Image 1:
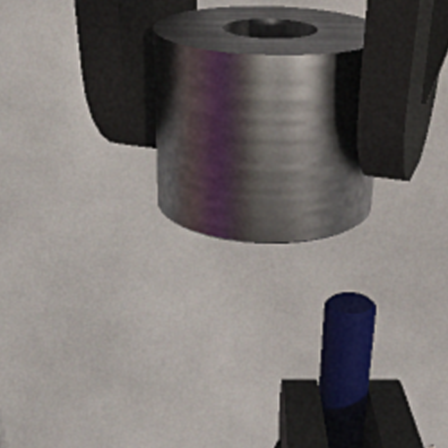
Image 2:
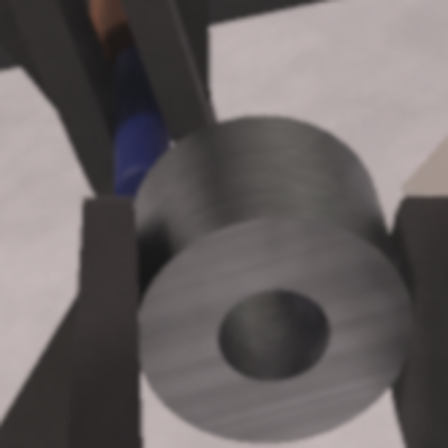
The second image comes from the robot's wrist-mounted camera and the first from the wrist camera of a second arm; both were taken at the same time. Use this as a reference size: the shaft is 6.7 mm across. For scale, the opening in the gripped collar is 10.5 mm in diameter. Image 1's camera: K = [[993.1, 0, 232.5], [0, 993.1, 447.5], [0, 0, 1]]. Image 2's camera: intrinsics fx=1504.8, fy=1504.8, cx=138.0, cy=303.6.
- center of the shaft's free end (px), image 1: [350, 302]
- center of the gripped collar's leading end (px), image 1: [264, 203]
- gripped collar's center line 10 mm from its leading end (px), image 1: [267, 119]
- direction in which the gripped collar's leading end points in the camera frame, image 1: [-0.02, 0.83, 0.56]
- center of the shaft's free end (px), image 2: [145, 193]
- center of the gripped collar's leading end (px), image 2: [255, 224]
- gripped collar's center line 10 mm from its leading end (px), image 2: [264, 278]
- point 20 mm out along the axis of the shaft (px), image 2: [150, 282]
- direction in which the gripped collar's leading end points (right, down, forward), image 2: [-0.02, -0.56, 0.83]
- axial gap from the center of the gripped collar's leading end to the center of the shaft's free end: 13.1 mm
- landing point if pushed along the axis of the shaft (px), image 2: [245, 170]
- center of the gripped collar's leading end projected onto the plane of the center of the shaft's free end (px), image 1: [262, 299]
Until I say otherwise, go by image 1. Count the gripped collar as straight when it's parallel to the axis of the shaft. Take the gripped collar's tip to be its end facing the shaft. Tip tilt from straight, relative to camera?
4° toward the camera.
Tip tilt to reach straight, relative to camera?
4° away from the camera.
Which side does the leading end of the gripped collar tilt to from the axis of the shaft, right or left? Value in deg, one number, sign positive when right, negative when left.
-1
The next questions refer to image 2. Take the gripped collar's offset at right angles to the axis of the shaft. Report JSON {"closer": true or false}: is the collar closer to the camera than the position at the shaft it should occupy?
{"closer": true}
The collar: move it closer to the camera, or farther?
Farther
